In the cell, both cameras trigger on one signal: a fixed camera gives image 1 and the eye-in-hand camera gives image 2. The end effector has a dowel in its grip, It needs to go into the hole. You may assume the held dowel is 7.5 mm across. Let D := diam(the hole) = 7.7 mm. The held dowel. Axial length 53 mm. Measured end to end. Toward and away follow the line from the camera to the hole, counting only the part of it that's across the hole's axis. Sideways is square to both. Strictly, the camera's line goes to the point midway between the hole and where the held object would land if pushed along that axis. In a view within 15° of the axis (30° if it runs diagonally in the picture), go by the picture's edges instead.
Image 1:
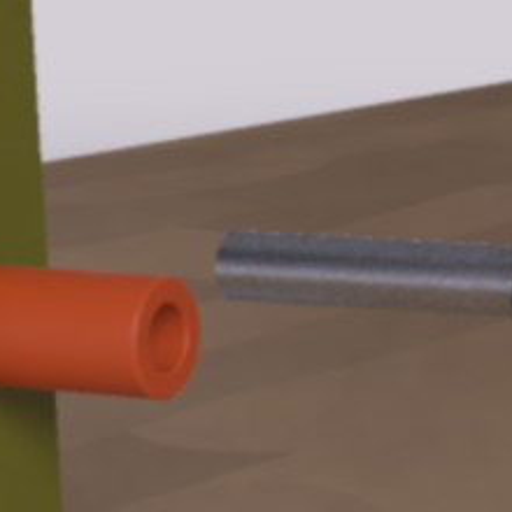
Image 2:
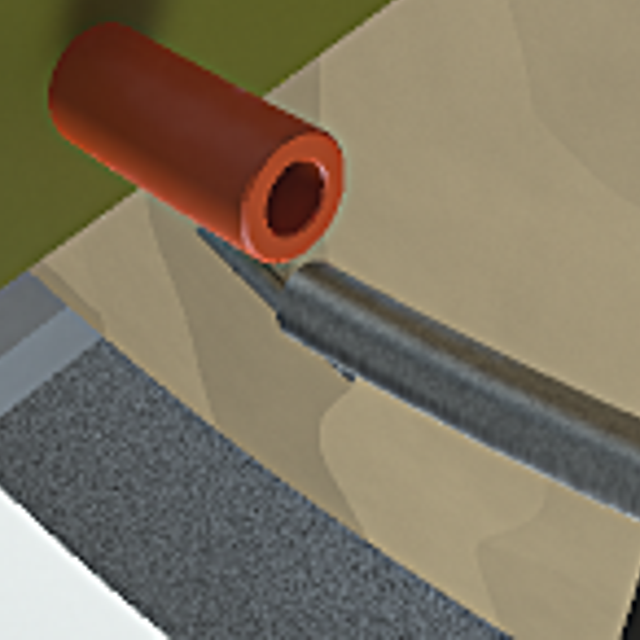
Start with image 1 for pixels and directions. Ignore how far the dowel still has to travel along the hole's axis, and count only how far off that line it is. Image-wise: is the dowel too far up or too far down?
Too far up

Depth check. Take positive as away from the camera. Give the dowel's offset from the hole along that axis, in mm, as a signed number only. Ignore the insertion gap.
-2.4

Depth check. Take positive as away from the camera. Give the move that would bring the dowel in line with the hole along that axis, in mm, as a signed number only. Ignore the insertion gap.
+2.4

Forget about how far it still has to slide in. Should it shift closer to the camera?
No
